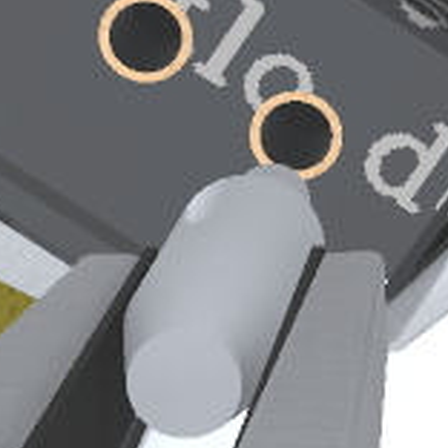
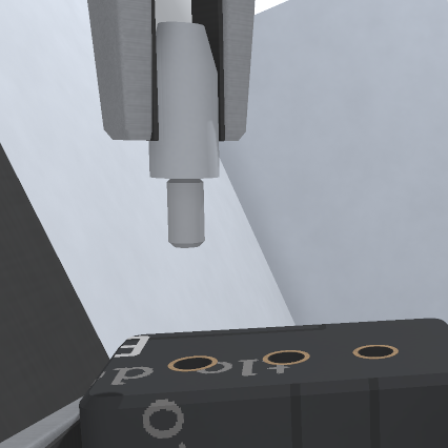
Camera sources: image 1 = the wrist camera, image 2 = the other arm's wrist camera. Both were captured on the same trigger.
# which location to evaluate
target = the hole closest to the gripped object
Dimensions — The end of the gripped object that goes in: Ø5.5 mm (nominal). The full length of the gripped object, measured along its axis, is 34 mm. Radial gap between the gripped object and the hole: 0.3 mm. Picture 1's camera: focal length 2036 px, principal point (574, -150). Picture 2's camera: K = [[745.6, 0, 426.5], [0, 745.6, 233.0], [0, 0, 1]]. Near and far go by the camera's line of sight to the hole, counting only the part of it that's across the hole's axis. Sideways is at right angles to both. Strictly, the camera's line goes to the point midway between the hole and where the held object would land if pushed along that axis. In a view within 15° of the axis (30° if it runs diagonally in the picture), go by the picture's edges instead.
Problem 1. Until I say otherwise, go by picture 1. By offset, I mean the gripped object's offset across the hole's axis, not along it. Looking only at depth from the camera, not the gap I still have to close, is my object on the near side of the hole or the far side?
It's on the near side.
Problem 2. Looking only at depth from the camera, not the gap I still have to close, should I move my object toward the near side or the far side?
Toward the far side.
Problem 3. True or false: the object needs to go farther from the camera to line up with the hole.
True
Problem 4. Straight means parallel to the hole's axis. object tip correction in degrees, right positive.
-2
